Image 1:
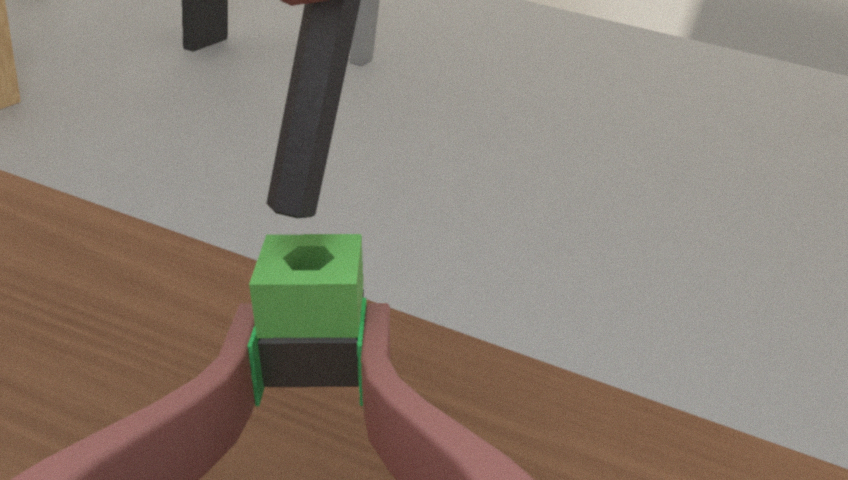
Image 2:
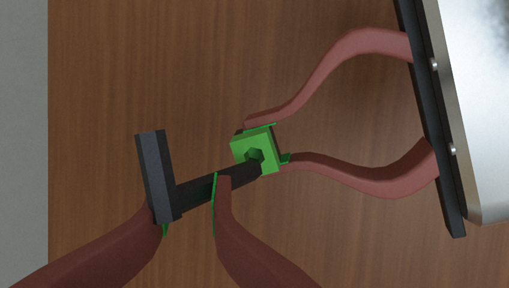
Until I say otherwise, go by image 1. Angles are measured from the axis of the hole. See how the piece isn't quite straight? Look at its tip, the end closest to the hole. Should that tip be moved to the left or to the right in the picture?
Right
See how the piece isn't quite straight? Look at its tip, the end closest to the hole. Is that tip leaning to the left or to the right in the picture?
Left
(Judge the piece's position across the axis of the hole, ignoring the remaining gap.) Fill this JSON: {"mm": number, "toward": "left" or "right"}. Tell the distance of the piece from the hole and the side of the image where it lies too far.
{"mm": 2.4, "toward": "left"}
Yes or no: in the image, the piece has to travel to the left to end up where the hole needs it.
No
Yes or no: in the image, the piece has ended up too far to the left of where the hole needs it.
Yes
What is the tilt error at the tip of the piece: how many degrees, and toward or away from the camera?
13.4° toward the camera
